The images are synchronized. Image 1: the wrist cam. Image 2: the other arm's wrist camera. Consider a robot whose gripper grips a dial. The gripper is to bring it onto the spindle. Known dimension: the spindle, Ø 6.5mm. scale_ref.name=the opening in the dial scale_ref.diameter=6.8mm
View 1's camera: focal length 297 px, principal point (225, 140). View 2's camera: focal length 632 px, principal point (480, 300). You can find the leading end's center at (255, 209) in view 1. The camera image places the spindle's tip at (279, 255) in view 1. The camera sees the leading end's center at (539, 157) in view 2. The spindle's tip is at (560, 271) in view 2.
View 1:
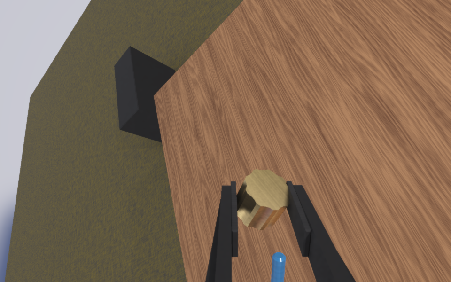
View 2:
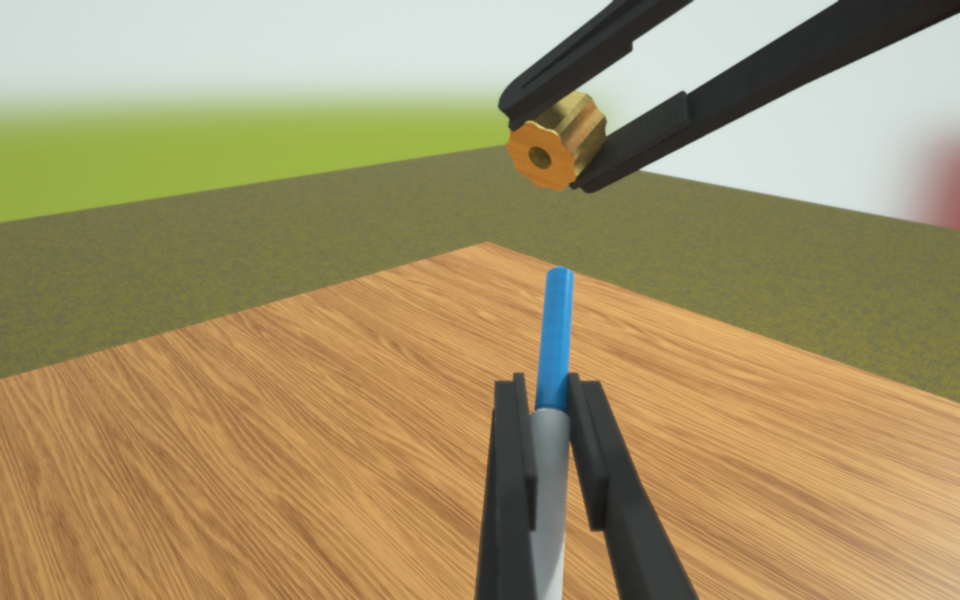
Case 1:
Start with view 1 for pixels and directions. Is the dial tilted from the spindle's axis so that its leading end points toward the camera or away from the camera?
away
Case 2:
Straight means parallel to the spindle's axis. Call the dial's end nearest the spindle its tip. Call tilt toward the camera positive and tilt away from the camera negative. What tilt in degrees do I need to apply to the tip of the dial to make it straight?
+19°
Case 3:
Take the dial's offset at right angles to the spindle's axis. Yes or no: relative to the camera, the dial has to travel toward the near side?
No
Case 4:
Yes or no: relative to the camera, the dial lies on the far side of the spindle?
No
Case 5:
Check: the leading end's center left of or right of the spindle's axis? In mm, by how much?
left, 12 mm
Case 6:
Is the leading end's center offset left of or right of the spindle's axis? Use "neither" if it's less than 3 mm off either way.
left
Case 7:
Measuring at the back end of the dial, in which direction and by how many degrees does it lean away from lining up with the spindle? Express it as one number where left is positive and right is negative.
-20°
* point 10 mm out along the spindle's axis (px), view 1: (280, 238)
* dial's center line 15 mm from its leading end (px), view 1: (267, 190)
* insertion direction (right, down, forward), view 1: [0.01, 0.93, 0.37]
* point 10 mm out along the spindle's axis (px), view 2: (562, 240)
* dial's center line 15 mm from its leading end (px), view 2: (570, 124)
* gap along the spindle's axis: 28 mm
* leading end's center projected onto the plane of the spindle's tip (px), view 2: (530, 240)
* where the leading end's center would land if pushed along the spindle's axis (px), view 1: (253, 257)
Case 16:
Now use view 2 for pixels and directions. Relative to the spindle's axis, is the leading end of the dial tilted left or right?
left
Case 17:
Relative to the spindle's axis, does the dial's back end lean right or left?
right
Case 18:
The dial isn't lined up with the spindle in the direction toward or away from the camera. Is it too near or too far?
Too near
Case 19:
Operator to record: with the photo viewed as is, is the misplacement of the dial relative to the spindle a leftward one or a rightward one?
Leftward
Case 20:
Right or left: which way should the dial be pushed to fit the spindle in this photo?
It should be pushed to the right.
